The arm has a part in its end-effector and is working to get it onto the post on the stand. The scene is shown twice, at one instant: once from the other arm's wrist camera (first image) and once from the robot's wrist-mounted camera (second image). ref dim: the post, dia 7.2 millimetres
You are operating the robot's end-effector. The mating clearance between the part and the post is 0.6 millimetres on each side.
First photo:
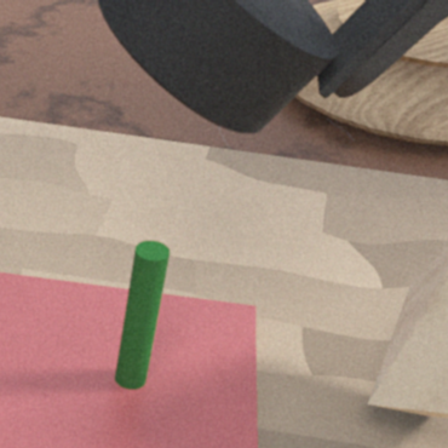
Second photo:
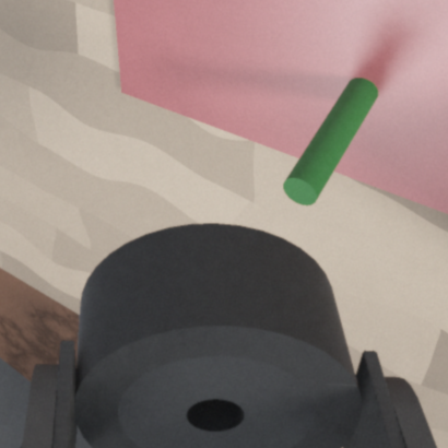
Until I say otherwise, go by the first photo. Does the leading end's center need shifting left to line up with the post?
No
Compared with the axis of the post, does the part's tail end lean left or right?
Right
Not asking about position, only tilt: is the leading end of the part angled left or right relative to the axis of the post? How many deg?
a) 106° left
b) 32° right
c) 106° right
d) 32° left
d
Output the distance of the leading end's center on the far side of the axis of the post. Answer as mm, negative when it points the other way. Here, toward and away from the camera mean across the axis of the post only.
8.4
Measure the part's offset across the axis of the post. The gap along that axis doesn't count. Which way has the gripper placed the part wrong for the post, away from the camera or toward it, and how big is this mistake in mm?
Away from the camera, 8.4 mm.
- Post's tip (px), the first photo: (152, 250)
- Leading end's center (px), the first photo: (179, 57)
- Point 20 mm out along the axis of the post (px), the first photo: (167, 166)
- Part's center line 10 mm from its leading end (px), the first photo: (216, 16)
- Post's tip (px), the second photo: (299, 192)
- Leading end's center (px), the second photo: (204, 307)
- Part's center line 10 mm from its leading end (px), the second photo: (209, 360)
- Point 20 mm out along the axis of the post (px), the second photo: (256, 261)
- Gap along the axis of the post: 38.8 mm
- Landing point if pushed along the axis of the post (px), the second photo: (299, 161)
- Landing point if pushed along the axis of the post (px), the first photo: (151, 226)
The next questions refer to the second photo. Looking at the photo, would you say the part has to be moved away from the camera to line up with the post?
Yes
